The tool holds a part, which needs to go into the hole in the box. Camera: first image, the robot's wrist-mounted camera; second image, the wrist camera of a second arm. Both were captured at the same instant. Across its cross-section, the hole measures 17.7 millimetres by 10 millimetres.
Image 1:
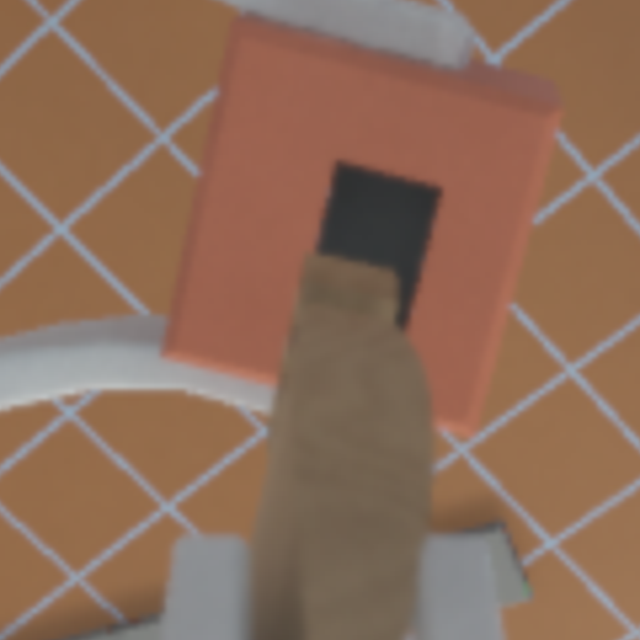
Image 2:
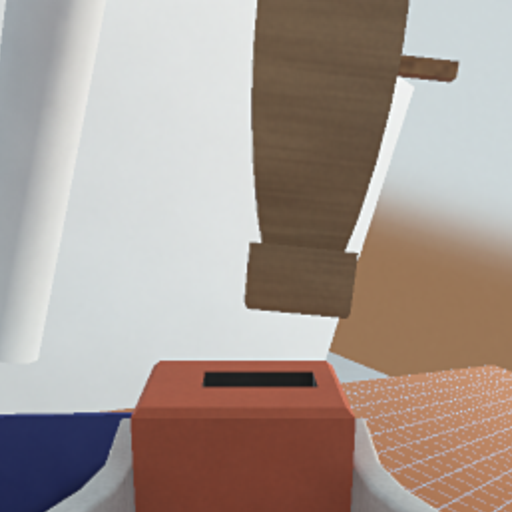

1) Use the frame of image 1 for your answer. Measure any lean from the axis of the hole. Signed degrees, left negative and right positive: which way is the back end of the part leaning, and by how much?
+4°
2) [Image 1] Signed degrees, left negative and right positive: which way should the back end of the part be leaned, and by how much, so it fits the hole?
-4°
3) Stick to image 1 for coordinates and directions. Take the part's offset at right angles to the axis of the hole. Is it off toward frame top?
No
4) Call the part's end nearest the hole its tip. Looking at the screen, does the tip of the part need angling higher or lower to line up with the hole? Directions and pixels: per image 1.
Lower
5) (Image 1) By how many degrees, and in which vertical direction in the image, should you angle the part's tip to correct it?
7° down
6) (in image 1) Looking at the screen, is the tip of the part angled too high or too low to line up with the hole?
Too high
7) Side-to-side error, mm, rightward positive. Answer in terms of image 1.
-2.6 mm
